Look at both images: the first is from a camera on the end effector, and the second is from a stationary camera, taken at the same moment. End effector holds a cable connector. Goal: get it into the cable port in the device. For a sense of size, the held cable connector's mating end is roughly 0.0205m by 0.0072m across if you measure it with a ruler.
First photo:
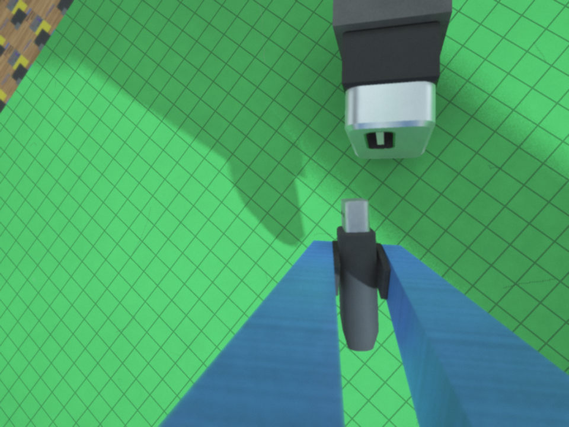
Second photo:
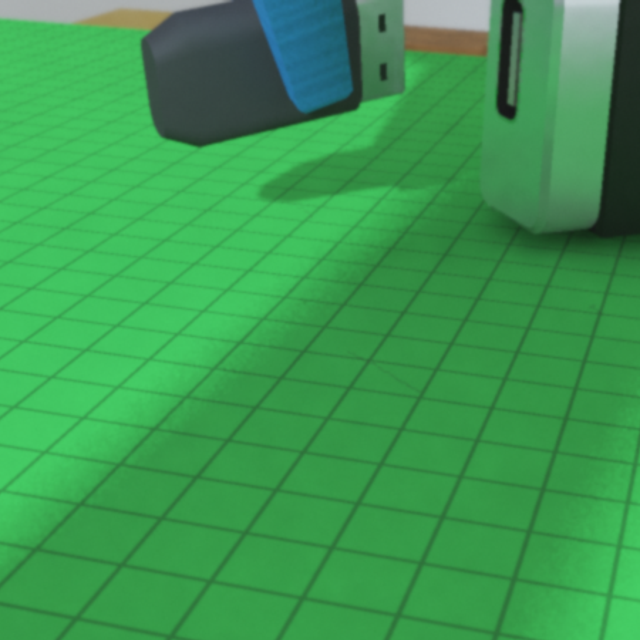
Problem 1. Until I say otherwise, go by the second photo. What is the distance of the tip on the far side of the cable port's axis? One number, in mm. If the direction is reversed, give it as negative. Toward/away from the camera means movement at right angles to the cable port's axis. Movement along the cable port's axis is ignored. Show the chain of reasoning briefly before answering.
The second photo: tip at [395, 36], cable port at [509, 59]
The first photo: tip at [353, 199], cable port at [380, 140]
Let g be the gap along the axis, d the offset away from the second photo's camera, and s the offset downward in the second photo
s ≈ -5.0 mm
In the second photo it looks 20.0 mm out along the axis: 0.88 g + 0.48 d + 0.01 s = 20.0
In the first photo it looks -7.7 mm across the axis (right is positive): -0.98 d + 0.22 s = -7.7
Solving: g = 19.1 mm, d = 6.7 mm
=> 6.7

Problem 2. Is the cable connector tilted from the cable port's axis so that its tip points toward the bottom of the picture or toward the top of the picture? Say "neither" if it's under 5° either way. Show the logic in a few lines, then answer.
Tip at [395, 36]
30 mm back along its center line: [238, 70]
If it were straight, that would be at [233, 42]
The difference has a component of 27.7 px toward the bottom of the picture
At about 6.05 px/mm, that's 27.7 / 6.05 = 4.6 mm
Its rear end leans asin(4.6 / 30) = 9° that way, so its tip points toward the top of the picture
=> up

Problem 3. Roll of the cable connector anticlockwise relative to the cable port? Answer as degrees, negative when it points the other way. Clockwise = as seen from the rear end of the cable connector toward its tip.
-10
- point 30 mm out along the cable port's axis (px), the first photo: [378, 235]
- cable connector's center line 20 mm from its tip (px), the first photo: [356, 262]
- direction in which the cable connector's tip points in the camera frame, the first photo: [-0.05, -1.00, -0.08]
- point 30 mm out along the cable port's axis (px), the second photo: [354, 67]
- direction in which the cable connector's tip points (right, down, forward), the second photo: [0.90, -0.28, 0.35]
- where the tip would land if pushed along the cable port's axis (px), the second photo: [491, 32]
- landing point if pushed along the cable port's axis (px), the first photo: [354, 139]

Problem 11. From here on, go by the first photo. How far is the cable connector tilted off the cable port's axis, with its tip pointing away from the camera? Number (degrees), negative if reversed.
-8
